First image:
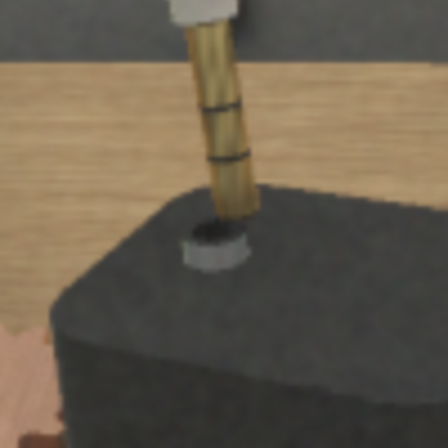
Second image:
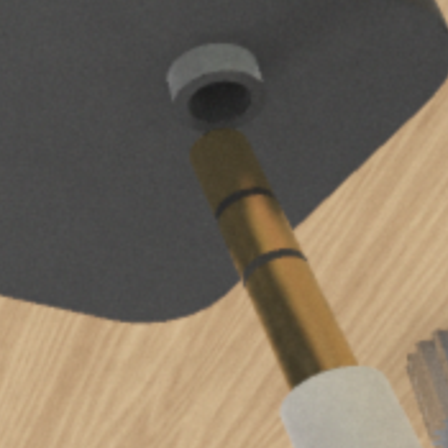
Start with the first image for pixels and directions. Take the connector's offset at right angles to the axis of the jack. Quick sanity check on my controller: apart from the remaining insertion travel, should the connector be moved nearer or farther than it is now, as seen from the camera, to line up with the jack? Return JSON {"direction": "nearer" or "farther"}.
{"direction": "farther"}
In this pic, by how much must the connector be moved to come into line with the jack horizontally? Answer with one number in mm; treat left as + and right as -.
+4 mm
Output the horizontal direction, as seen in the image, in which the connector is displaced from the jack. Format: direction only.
right
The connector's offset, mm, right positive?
4 mm
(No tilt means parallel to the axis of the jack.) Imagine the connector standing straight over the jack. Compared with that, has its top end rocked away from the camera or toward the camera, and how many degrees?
Away from the camera, 8 degrees.
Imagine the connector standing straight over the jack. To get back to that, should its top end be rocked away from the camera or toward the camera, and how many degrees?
Toward the camera, 8 degrees.
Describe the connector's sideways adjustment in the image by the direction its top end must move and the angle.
Right, 4°
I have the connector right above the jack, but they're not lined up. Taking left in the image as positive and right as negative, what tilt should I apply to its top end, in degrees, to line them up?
-4°
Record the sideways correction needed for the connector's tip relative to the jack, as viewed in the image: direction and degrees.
Left, 4°
